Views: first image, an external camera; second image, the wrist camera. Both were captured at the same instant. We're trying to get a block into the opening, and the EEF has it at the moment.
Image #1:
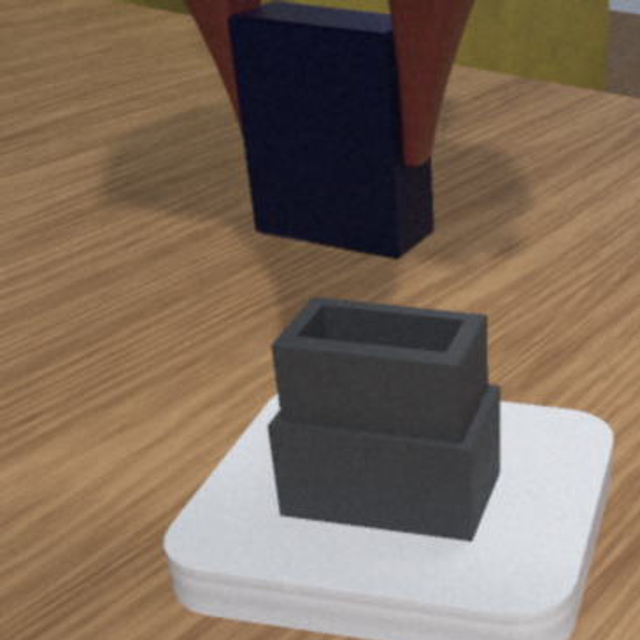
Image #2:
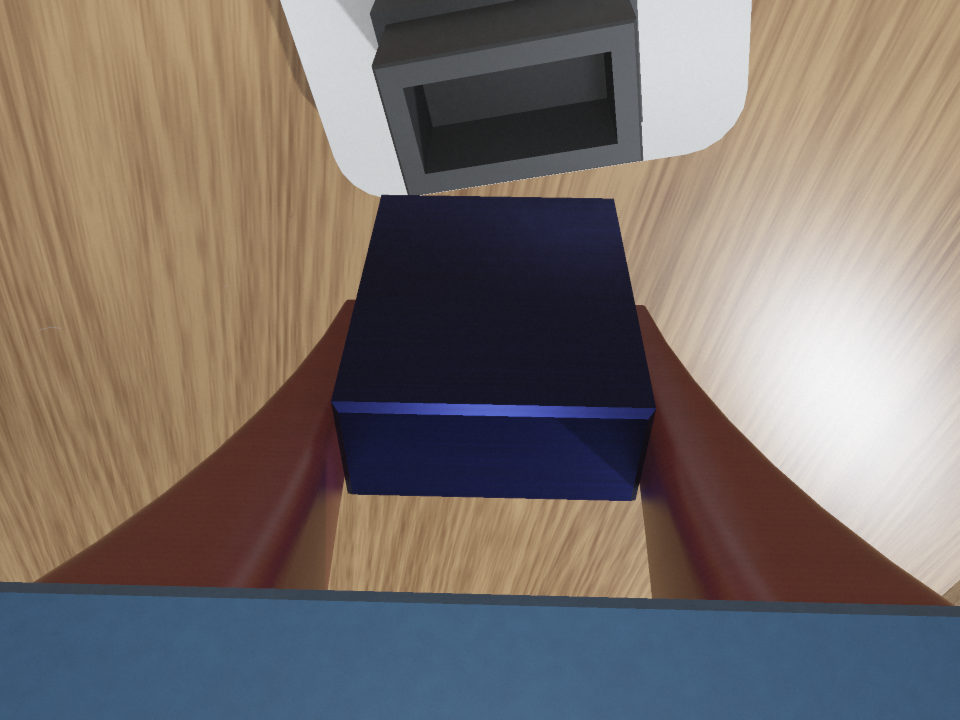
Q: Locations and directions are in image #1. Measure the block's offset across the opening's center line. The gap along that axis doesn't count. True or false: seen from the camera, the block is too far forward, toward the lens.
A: True
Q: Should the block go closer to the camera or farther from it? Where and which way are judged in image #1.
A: Farther
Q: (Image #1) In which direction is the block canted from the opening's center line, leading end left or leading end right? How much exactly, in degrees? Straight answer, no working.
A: 0°
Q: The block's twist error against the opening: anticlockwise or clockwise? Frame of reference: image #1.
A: The twist error is clockwise.
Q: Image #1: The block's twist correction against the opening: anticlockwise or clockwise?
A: The twist correction is anticlockwise.
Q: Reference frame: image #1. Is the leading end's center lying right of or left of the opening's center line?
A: left
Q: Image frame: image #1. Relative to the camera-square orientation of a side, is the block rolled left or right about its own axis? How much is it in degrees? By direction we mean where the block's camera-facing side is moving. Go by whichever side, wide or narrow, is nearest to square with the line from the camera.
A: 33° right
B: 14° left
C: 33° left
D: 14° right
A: C
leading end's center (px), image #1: [345, 234]
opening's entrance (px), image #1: [382, 327]
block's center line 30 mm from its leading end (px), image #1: [330, 58]
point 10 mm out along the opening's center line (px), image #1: [378, 279]
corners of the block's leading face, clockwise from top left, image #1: [261, 234], [297, 211], [429, 235], [398, 259]
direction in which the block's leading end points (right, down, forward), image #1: [-0.02, 0.85, 0.53]
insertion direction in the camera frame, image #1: [-0.02, 0.85, 0.53]
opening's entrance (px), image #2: [512, 116]
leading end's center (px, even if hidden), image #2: [496, 238]
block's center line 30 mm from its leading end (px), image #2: [492, 408]
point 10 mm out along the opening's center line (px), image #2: [512, 149]
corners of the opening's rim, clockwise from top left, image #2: [402, 88], [611, 51], [617, 143], [425, 174]
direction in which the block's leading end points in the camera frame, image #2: [0.03, -0.67, 0.74]
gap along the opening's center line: 21 mm
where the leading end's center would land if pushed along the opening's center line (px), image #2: [498, 159]
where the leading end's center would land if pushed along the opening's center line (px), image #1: [354, 341]
